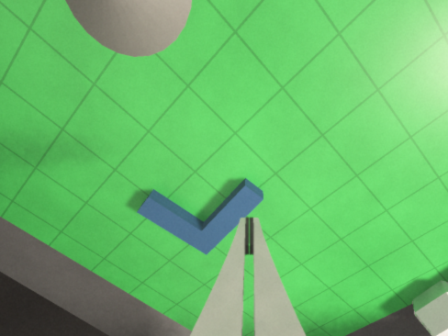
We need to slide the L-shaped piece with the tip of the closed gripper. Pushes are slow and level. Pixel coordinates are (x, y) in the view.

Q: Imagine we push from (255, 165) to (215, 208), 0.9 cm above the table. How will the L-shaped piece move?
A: It slides along with almost no turn.
